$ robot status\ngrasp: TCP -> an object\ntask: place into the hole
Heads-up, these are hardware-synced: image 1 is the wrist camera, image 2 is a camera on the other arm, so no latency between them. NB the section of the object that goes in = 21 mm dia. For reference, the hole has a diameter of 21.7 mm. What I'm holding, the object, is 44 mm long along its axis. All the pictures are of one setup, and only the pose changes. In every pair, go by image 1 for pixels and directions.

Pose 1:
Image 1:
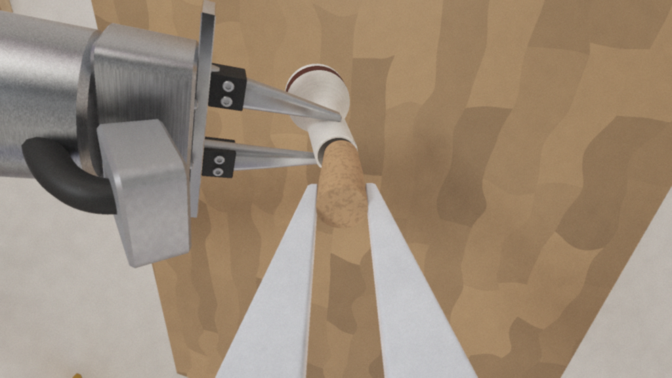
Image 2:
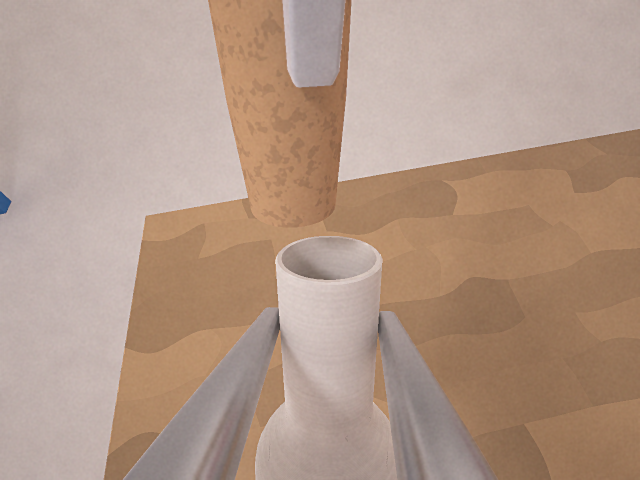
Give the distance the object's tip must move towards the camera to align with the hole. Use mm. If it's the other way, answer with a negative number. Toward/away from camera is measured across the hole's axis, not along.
-7
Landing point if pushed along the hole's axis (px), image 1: [336, 142]
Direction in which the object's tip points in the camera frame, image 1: [0.00, -0.58, 0.82]

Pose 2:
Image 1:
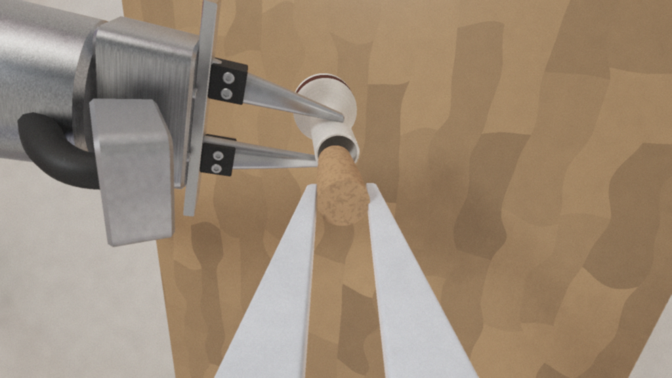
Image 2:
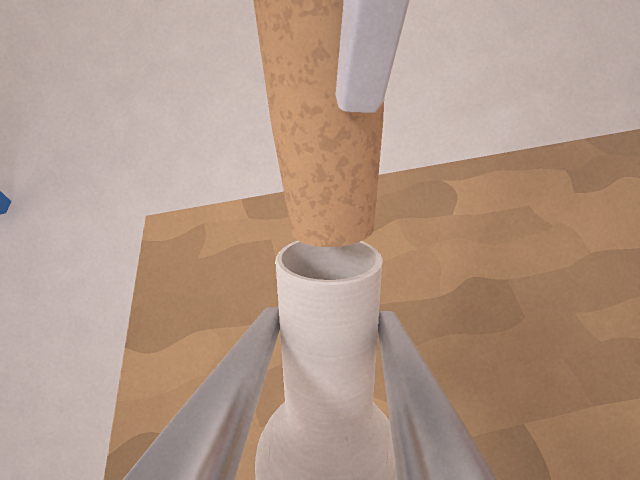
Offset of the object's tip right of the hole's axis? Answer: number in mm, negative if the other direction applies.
-2
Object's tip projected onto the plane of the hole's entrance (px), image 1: [333, 154]
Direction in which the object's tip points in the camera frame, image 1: [-0.09, -0.46, 0.88]

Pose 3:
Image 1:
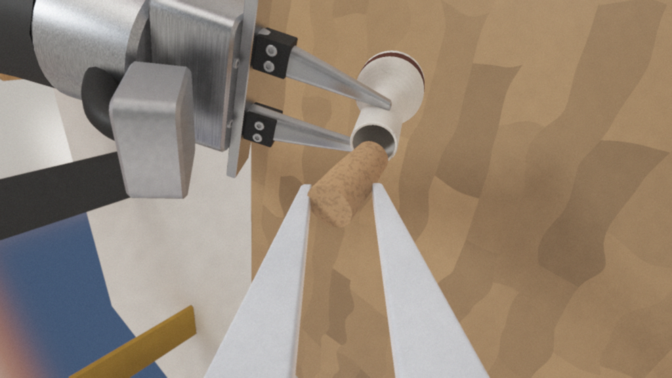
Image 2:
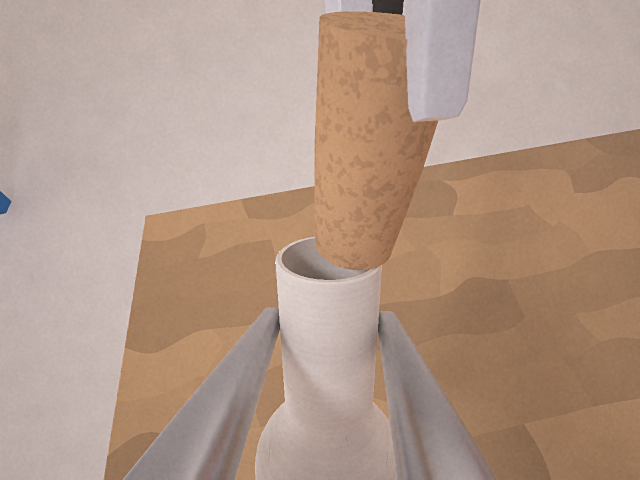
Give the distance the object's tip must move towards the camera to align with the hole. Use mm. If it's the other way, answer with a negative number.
6
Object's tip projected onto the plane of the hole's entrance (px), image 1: [372, 154]
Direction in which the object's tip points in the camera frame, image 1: [0.49, -0.54, 0.68]

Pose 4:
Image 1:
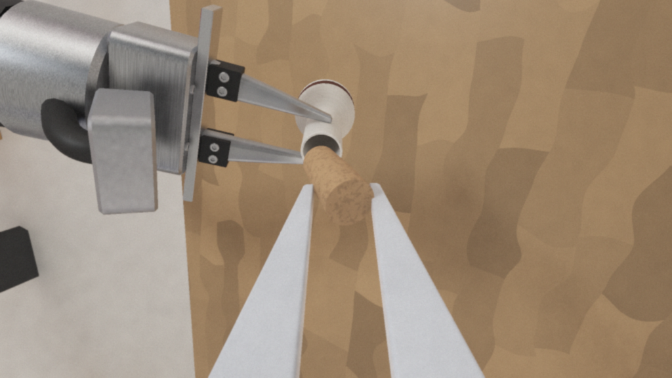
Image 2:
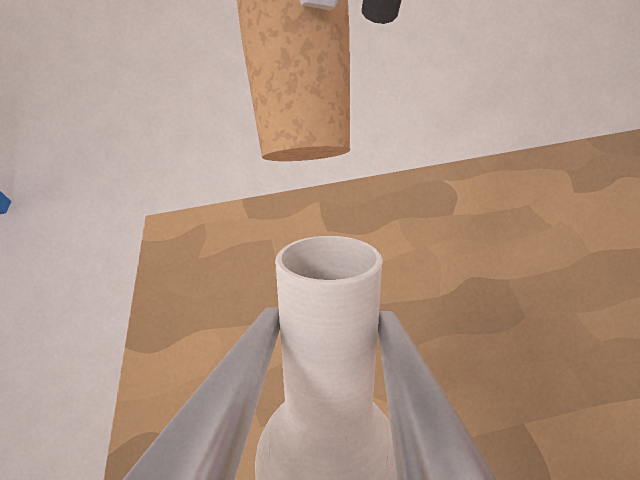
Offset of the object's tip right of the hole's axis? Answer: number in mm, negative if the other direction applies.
-1
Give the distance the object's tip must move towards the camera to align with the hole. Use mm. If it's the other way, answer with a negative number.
-5
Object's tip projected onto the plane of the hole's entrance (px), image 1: [321, 144]
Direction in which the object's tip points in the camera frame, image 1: [-0.33, -0.45, 0.83]

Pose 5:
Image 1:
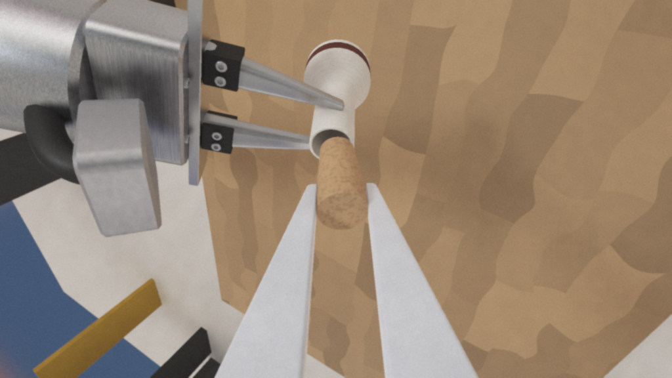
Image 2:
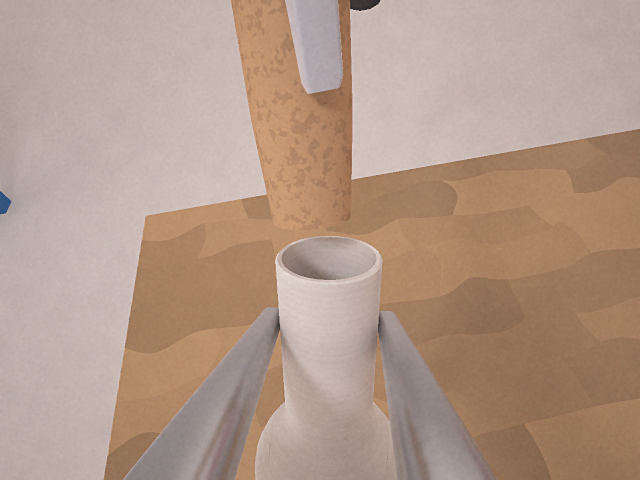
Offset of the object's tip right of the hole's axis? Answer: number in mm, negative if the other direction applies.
3
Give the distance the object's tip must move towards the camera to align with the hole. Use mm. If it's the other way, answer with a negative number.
-3
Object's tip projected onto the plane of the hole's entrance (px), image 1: [337, 141]
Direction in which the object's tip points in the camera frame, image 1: [-0.05, -0.66, 0.75]

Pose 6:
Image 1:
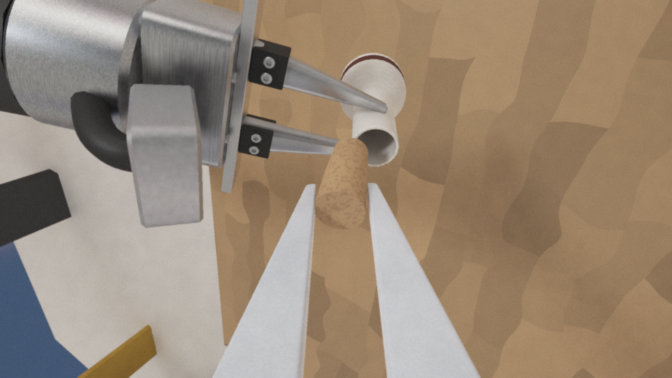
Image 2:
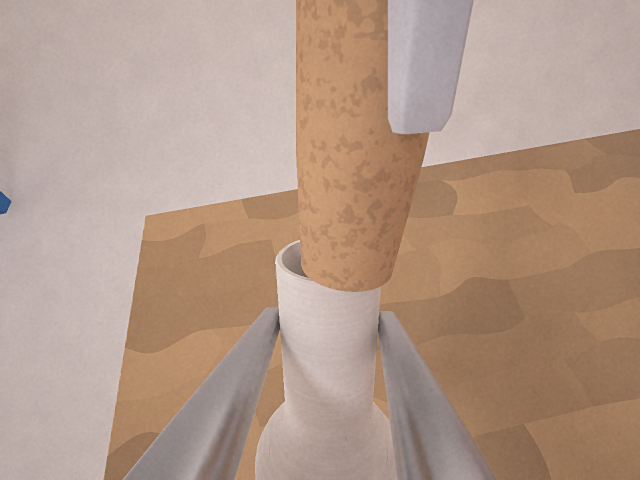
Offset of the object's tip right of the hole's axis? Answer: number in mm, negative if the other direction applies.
-13
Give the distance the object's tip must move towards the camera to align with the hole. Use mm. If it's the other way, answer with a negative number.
0
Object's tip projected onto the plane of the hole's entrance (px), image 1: [351, 147]
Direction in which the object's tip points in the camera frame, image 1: [0.14, -0.64, 0.76]
